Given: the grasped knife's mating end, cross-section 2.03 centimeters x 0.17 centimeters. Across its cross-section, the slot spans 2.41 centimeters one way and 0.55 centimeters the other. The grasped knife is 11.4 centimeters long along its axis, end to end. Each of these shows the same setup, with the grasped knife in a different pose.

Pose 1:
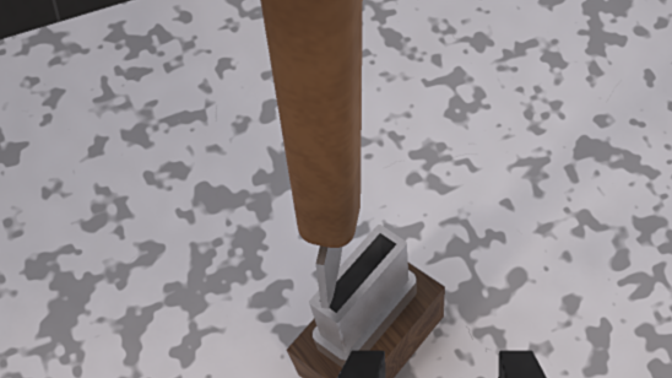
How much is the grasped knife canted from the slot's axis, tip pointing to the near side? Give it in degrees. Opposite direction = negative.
-5
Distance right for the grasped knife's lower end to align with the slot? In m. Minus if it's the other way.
0.0064
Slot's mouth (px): (358, 272)
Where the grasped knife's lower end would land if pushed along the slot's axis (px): (335, 287)

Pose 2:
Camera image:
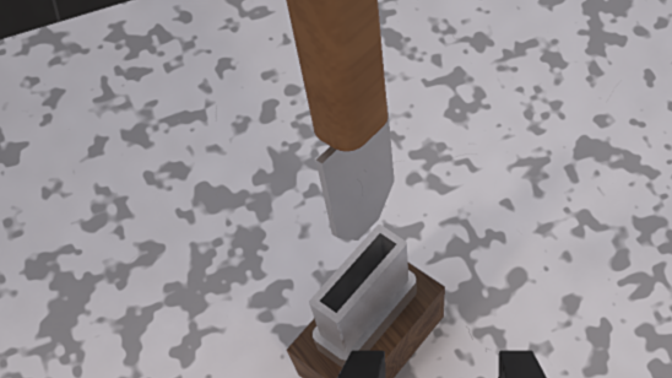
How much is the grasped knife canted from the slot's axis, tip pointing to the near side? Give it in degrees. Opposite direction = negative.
6
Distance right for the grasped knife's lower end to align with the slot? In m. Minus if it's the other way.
-0.0037
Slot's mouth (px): (358, 272)
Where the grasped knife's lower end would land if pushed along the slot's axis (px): (370, 254)

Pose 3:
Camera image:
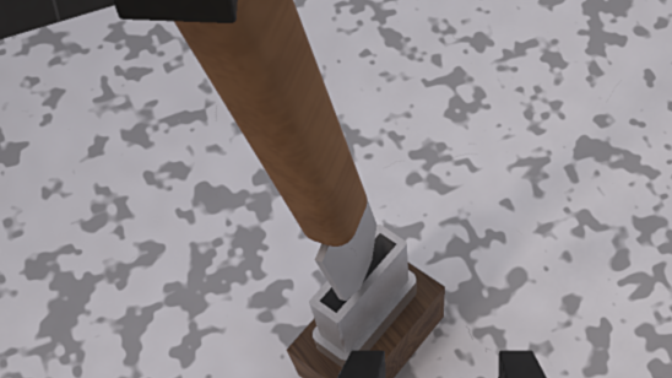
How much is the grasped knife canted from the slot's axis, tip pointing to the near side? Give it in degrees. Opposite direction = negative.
-5
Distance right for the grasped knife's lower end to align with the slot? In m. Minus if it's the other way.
-0.0013
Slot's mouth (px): (358, 272)
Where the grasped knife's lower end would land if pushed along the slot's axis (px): (365, 276)
